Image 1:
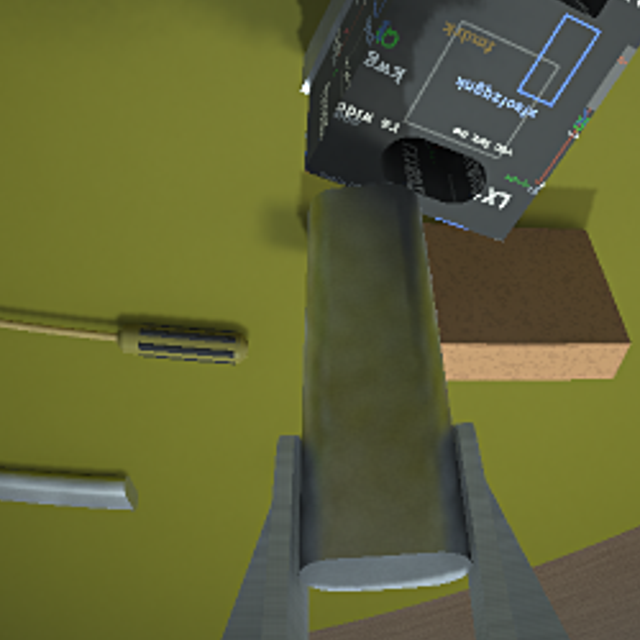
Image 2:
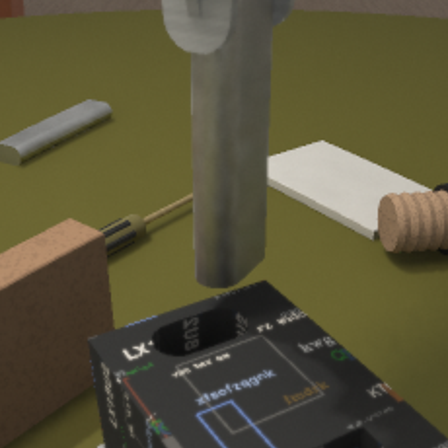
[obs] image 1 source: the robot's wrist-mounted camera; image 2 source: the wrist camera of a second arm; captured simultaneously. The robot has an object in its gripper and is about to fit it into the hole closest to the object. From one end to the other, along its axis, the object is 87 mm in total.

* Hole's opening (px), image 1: (433, 171)
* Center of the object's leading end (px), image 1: (364, 208)
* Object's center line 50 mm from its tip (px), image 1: (374, 383)
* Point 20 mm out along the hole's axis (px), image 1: (443, 225)
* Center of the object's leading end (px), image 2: (231, 264)
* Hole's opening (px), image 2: (200, 331)
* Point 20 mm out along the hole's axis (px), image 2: (198, 266)
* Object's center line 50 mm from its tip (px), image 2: (232, 86)
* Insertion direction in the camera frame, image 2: [-0.03, 0.79, 0.62]
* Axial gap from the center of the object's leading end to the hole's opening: 11.1 mm
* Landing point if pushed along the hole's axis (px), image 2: (230, 299)
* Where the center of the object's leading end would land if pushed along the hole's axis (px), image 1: (362, 179)
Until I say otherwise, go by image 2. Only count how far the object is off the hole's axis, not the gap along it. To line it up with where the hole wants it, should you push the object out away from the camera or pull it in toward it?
Pull in
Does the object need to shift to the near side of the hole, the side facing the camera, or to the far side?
near
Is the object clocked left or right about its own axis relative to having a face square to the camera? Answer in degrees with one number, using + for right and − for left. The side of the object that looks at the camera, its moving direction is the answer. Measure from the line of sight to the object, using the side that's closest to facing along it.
-30
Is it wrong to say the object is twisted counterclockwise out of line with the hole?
No
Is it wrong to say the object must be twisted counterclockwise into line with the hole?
Yes
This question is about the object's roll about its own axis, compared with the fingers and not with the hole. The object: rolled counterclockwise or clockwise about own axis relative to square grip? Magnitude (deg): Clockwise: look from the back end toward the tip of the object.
0°
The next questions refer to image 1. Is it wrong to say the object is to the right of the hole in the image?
Yes
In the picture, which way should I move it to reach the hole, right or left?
right
